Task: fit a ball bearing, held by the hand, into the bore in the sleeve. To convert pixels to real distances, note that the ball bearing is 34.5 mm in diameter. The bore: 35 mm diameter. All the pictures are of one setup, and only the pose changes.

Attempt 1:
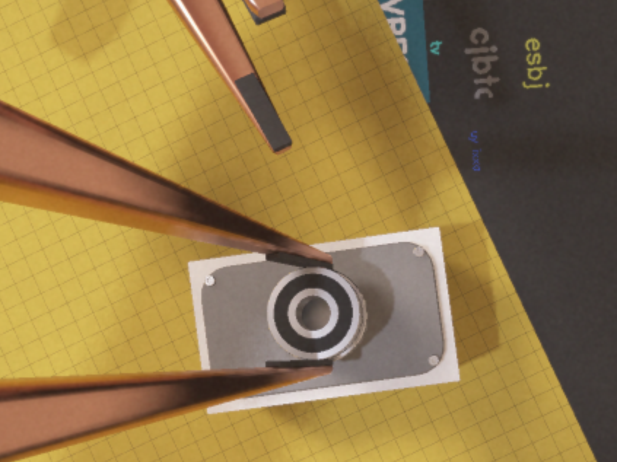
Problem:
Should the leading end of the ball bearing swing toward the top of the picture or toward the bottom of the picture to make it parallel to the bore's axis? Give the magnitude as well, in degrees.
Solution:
0°

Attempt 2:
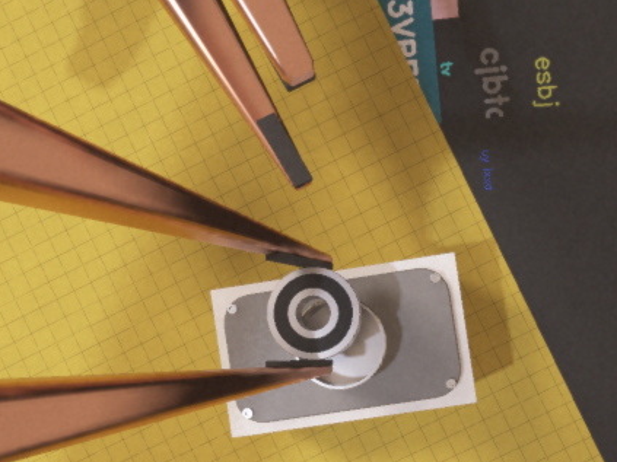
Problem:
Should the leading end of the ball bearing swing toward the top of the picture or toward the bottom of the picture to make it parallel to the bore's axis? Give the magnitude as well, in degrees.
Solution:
up, 1°

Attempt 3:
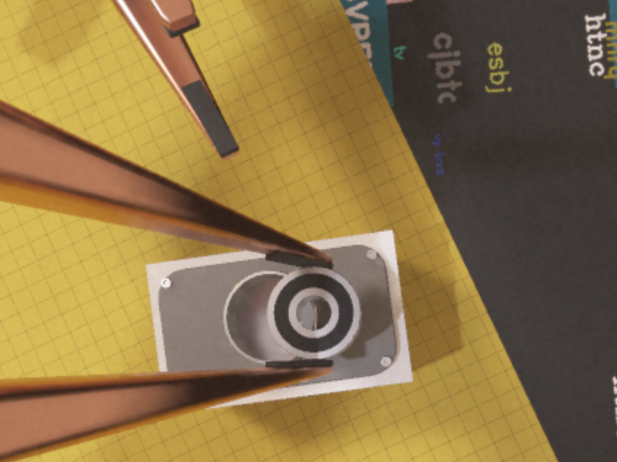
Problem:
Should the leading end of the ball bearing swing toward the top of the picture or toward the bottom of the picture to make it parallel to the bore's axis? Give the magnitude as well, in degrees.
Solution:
up, 2°

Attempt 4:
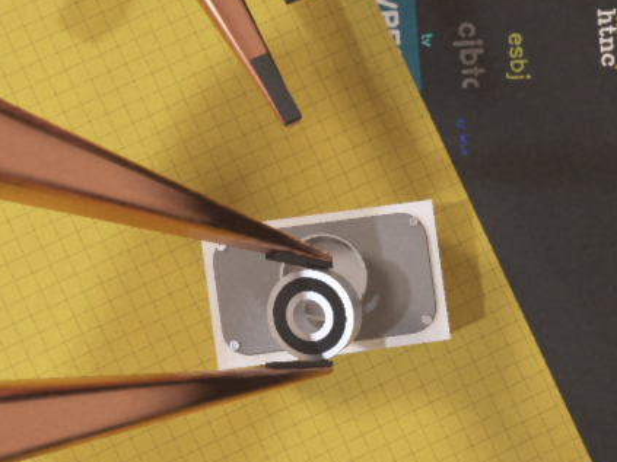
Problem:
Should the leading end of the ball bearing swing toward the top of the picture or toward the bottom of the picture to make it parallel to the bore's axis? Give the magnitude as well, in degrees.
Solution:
down, 13°

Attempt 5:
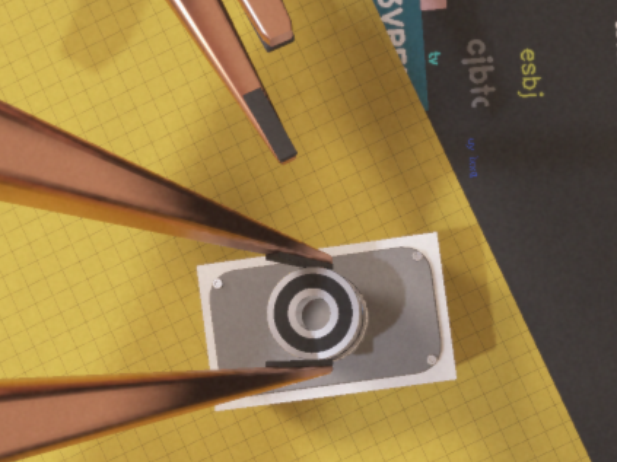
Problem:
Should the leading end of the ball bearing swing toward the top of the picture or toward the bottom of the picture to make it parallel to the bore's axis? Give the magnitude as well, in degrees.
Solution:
0°

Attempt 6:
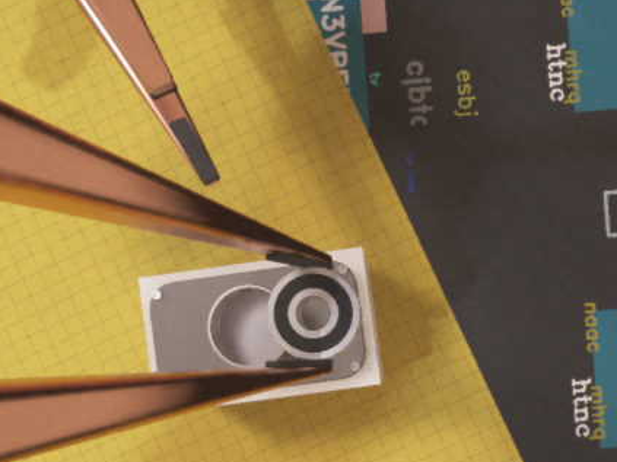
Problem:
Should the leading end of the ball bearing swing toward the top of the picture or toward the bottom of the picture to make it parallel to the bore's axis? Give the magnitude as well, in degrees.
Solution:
0°

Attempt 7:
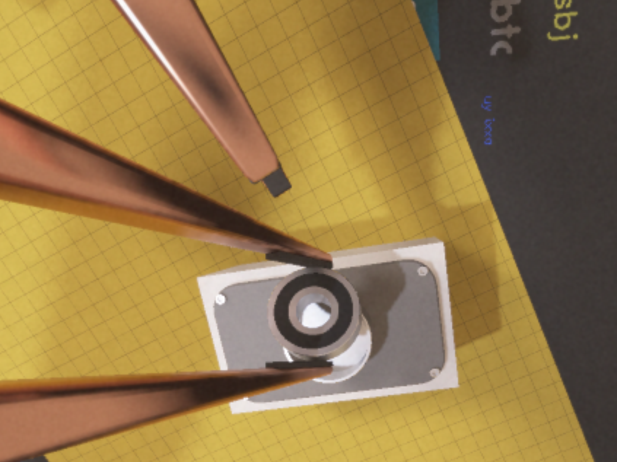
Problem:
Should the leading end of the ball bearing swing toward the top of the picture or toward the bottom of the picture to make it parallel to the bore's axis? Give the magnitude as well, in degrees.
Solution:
up, 29°

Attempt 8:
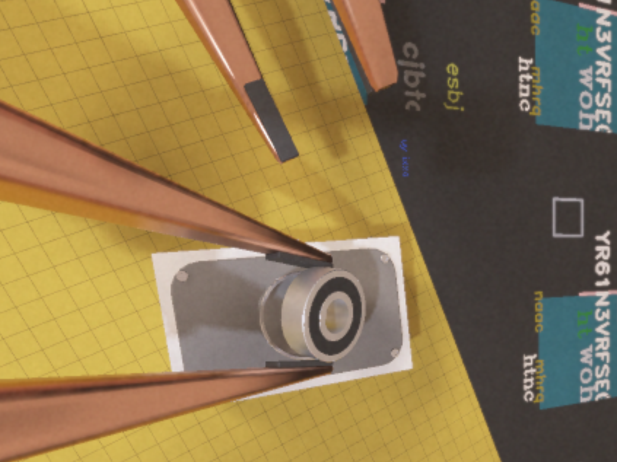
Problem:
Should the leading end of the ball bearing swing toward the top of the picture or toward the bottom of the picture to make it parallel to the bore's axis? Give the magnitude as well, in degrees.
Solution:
down, 8°
